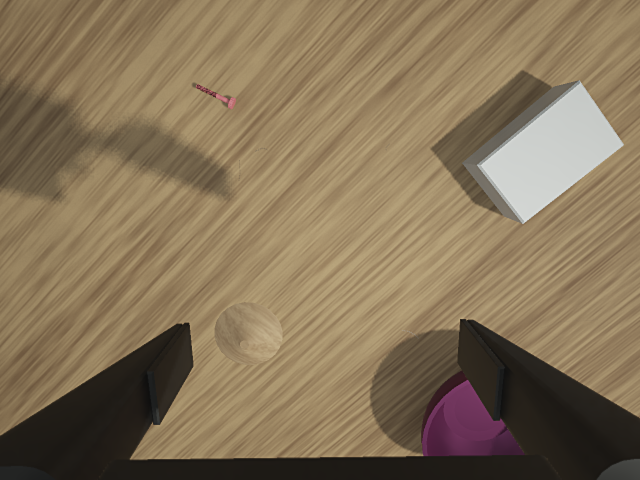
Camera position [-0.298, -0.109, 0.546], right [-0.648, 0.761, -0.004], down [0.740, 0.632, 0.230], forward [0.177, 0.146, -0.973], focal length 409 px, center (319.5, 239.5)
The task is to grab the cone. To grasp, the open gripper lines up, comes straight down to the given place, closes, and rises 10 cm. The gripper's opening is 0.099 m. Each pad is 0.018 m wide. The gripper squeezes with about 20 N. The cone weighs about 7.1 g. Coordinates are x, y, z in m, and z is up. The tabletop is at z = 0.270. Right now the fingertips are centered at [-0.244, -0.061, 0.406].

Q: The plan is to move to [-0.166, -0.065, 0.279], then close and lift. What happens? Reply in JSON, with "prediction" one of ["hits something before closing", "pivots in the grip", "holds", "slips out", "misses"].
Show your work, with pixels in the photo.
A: Open fingertips: [178, 331] and [318, 329]
Their height above the table: 0.009 m
Way in: clear.
The fingers overlap it by 0.007 m from their tips.
They meet a corner or a slope.
That's too steep for friction to hold.
Answer: {"prediction": "slips out"}

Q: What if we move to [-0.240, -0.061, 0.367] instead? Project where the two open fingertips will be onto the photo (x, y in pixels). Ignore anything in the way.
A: [212, 310] and [424, 307]

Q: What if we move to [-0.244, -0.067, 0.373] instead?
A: [204, 301] and [425, 298]
